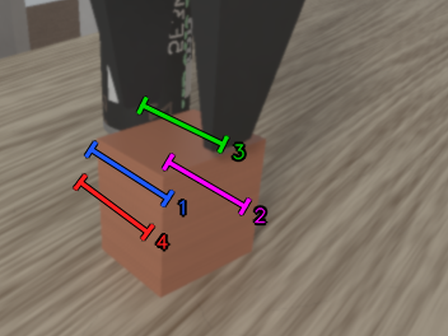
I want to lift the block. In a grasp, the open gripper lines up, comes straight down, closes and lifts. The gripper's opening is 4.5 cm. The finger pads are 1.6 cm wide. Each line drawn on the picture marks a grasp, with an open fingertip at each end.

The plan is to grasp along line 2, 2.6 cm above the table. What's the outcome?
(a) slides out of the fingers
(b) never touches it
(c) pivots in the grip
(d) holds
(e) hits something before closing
d
